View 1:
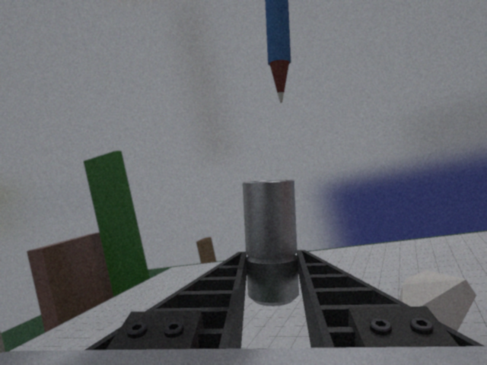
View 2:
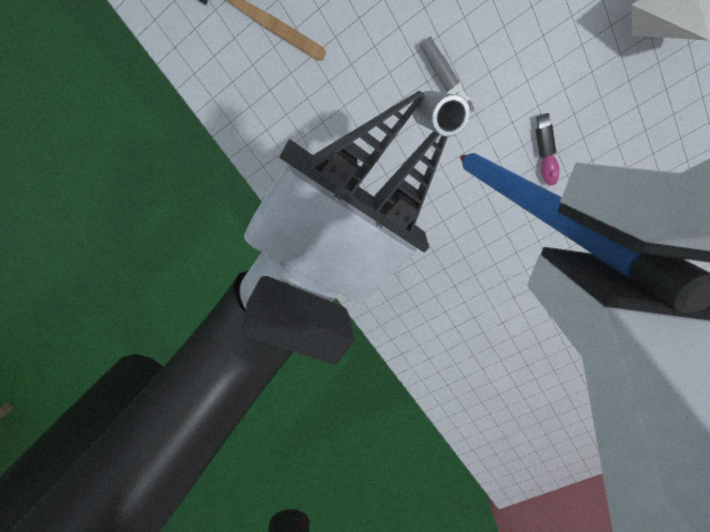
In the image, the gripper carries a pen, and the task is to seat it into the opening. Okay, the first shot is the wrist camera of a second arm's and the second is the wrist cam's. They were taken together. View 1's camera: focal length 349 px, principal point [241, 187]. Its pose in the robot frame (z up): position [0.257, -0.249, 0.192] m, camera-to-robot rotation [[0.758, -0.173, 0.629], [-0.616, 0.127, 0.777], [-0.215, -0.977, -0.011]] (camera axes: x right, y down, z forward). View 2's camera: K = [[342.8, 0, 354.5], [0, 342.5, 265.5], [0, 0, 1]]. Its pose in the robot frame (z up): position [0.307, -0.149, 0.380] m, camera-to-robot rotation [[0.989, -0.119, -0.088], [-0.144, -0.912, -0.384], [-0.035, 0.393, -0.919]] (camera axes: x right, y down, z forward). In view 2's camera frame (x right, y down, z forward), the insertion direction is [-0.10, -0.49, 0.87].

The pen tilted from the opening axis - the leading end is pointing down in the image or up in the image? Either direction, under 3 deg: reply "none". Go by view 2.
none
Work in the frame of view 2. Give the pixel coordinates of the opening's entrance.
[451, 116]
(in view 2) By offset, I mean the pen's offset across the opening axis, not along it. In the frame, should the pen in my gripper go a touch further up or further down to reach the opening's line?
up
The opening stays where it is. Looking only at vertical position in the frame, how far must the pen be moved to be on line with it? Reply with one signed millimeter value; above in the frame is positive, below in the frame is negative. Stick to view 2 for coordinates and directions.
+14 mm
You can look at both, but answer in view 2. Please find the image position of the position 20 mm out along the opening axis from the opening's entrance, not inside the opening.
[466, 121]
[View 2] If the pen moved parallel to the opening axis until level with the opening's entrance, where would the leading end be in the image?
[441, 145]
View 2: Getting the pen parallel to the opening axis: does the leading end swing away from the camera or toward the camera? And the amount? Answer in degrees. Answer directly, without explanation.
0 deg
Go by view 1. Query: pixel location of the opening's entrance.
[268, 180]
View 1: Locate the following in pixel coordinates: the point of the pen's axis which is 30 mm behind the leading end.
[277, 11]
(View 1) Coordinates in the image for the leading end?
[281, 102]
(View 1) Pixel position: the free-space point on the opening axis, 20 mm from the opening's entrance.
[265, 127]
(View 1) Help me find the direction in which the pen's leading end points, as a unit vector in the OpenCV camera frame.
[0.05, 1.00, 0.04]
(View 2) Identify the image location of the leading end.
[459, 155]
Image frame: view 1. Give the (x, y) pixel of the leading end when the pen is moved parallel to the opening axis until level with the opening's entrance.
[284, 180]
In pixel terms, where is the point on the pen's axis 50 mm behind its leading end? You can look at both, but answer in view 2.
[515, 188]
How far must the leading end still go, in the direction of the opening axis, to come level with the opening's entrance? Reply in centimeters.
2.6 cm
